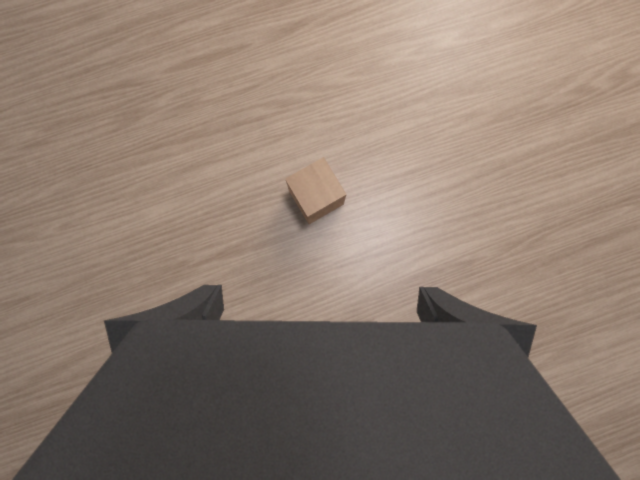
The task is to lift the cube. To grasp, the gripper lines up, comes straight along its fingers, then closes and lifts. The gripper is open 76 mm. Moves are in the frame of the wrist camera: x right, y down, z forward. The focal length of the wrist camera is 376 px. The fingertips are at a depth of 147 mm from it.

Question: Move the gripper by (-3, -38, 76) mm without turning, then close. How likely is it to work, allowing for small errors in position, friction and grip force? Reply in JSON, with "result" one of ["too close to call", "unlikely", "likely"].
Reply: {"result": "unlikely"}

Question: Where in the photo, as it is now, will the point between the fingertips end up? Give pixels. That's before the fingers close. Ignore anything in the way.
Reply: (314, 215)

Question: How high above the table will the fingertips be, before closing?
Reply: 35 mm

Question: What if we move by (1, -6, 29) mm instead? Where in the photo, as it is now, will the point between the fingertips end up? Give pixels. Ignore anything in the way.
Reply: (322, 274)

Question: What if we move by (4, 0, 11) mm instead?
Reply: (328, 293)

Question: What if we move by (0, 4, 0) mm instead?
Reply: (320, 309)

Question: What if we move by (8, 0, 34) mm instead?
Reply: (337, 287)
